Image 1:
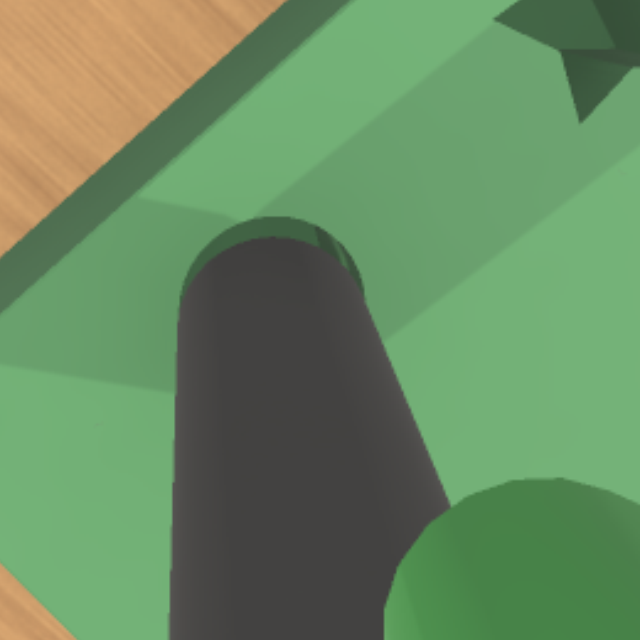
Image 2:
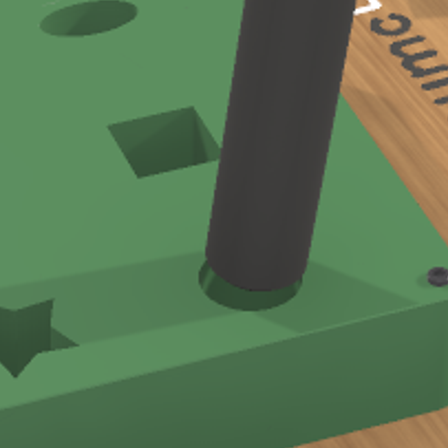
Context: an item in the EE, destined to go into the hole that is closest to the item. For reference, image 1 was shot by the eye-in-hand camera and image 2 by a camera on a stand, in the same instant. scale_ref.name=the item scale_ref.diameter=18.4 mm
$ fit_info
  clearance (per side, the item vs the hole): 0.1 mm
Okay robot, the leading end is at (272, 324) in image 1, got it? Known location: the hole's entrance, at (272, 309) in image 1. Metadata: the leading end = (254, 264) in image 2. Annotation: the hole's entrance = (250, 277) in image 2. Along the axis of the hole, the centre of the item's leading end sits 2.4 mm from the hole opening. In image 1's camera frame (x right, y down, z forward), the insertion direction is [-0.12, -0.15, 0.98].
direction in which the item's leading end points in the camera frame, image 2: [-0.11, 0.69, 0.72]
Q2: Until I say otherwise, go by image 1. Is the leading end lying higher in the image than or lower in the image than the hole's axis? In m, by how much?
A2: lower, 0.0009 m
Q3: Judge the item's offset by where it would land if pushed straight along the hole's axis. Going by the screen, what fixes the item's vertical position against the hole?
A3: Bring it higher
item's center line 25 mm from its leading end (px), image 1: (288, 413)
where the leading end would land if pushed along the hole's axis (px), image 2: (254, 275)
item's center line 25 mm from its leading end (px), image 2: (274, 153)
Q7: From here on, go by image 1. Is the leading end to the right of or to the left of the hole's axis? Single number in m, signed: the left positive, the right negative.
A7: 0.0005
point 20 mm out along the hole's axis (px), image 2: (252, 188)
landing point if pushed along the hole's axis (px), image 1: (267, 318)
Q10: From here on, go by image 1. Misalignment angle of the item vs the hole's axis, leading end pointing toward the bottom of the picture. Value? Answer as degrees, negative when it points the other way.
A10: -1
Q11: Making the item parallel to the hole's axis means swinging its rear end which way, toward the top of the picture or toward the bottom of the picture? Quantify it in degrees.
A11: up, 1°
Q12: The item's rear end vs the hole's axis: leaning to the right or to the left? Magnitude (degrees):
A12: left, 7°
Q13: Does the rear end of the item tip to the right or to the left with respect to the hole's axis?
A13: left
